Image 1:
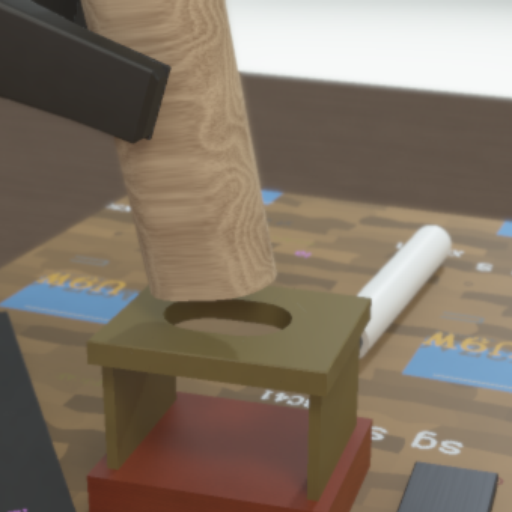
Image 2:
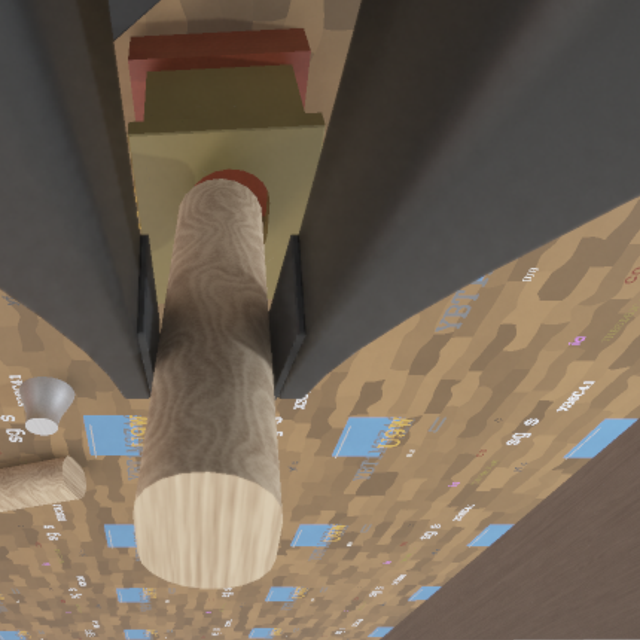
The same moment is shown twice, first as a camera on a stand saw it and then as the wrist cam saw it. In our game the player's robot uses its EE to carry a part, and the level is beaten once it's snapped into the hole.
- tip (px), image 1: (213, 281)
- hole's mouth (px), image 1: (227, 315)
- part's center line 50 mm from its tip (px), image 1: (171, 84)
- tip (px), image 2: (219, 236)
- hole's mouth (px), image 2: (228, 221)
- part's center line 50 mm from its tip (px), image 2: (214, 358)
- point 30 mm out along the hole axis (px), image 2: (234, 296)
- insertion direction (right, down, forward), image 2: [-0.02, -0.79, 0.61]
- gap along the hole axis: 10.0 mm
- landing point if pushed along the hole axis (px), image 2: (217, 213)
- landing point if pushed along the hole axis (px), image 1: (213, 318)
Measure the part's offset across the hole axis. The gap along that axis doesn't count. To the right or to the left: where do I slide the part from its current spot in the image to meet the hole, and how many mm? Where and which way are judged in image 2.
To the right, 2.9 mm
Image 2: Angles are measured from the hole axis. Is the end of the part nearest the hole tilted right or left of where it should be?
right
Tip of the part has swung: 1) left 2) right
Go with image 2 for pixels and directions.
2
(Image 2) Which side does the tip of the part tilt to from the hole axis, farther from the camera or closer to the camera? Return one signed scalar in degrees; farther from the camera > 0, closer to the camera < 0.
10
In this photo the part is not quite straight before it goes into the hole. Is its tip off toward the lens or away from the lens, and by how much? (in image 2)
Away from the lens, 10°
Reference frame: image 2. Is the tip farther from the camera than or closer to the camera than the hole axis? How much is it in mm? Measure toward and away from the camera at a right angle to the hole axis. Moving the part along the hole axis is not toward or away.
closer, 2.9 mm
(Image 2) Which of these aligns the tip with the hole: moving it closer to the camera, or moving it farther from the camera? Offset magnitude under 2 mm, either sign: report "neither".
farther
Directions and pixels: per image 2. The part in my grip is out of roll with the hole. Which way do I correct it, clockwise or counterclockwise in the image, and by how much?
Counterclockwise, by 2°.
